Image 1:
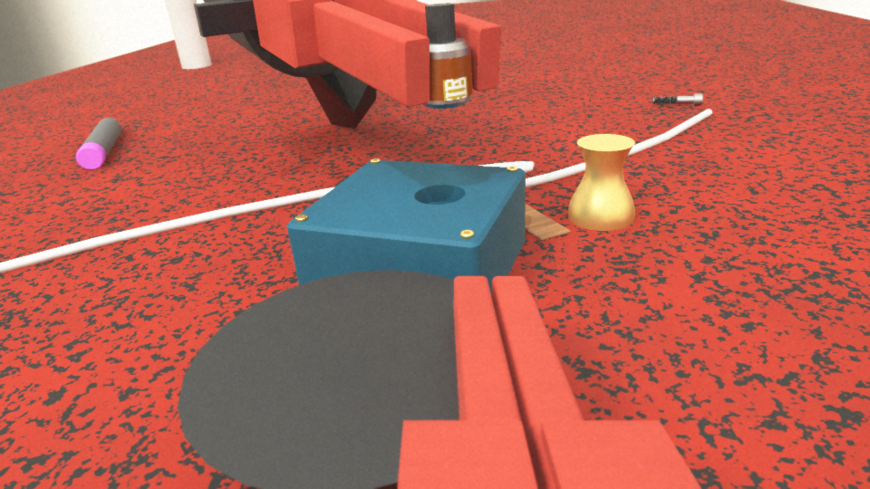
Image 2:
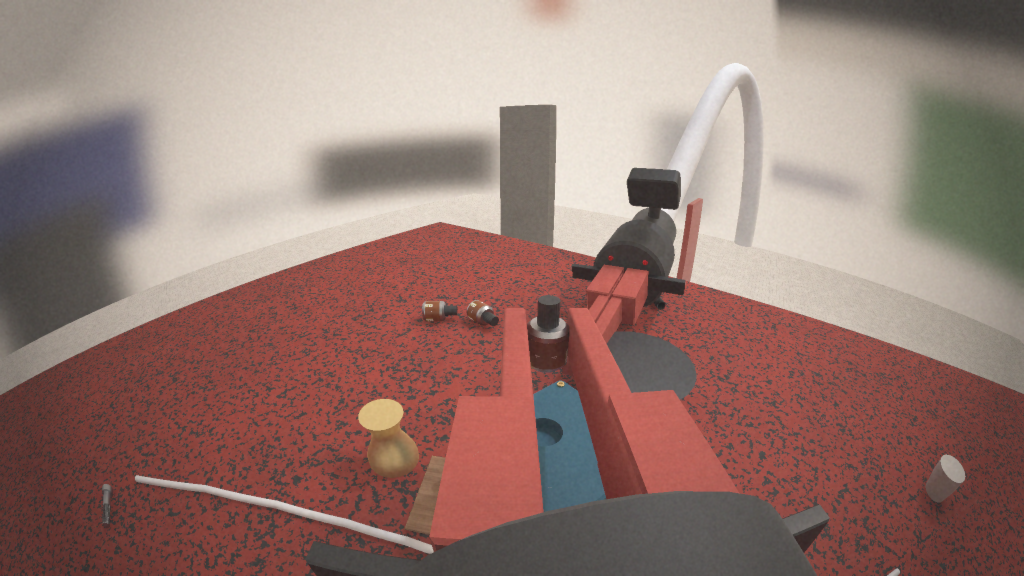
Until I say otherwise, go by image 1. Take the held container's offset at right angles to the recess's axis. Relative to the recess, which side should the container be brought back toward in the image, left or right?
Left

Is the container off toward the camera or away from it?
toward
